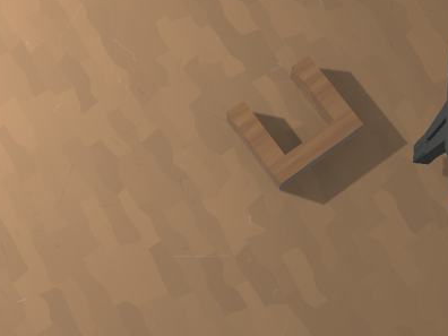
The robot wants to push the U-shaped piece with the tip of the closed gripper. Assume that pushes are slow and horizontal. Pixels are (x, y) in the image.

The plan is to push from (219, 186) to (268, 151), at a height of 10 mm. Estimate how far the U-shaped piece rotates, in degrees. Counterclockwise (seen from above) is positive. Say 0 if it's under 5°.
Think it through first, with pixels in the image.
In the image, it goes mostly right.
The center of mass is at (298, 129).
The push's line passes through the center of mass.
Pushing right, through the center of mass, slides it with almost no turn.
Answer: 0
